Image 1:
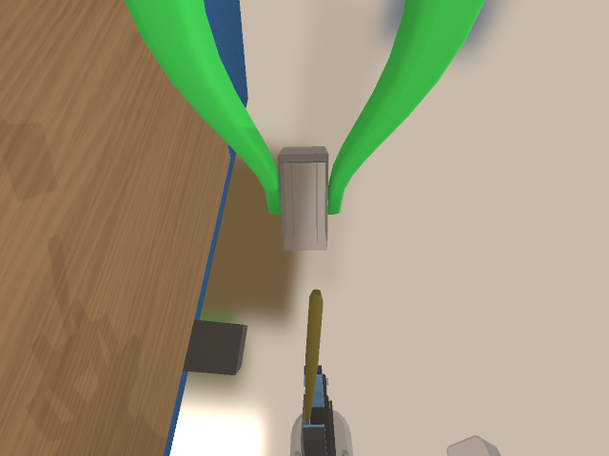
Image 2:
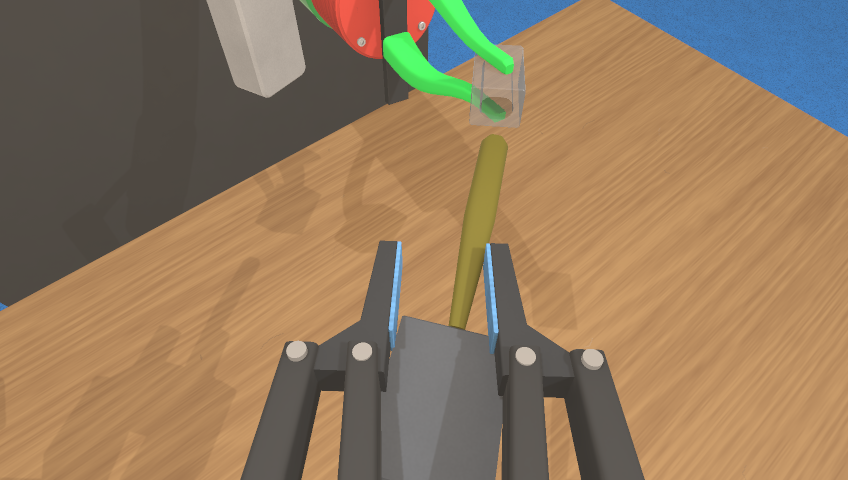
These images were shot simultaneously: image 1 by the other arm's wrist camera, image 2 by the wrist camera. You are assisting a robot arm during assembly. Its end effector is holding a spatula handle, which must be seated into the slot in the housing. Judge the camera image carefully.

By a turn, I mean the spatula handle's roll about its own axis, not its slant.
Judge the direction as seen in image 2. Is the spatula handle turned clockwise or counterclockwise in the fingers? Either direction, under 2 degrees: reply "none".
clockwise
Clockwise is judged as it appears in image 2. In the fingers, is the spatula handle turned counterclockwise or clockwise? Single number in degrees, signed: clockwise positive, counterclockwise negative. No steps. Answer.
4
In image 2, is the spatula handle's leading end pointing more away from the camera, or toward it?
away
